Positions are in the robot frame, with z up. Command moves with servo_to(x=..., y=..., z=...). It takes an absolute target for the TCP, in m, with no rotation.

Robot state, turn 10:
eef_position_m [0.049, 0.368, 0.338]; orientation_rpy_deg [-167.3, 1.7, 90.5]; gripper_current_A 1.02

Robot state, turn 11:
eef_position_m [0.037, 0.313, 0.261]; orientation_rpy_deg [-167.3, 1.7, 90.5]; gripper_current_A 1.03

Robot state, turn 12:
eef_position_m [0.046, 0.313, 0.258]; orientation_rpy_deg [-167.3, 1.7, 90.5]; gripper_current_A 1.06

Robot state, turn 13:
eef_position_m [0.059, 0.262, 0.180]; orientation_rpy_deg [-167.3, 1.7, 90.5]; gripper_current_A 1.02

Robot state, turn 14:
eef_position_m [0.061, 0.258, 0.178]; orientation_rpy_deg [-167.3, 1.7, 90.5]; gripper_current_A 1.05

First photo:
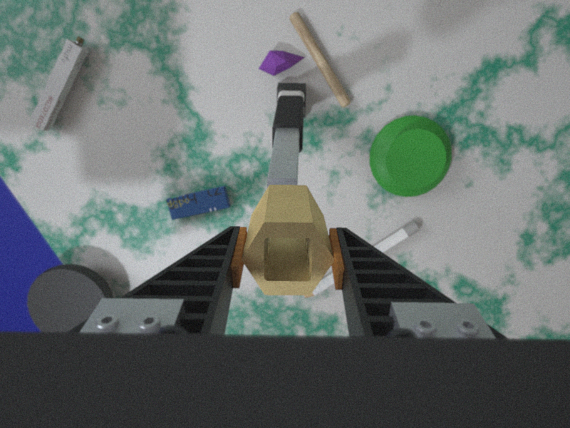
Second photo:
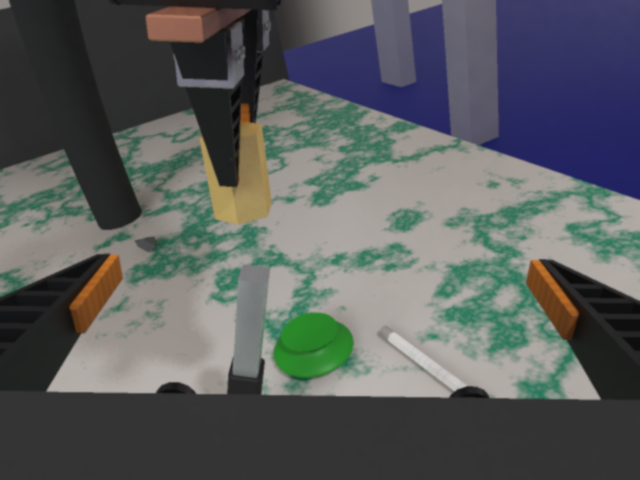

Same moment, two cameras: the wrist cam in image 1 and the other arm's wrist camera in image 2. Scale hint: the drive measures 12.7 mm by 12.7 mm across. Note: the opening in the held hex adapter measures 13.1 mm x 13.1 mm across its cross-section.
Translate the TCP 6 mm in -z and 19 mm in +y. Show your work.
Now at [0.061, 0.258, 0.178]
Move by [0.000, 0.019, -0.006]
x: 0.061 + 0.000 = 0.061
y: 0.258 + 0.019 = 0.277
z: 0.178 - 0.006 = 0.172
Answer: servo_to(x=0.061, y=0.277, z=0.172)
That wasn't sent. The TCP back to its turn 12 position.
servo_to(x=0.046, y=0.313, z=0.258)
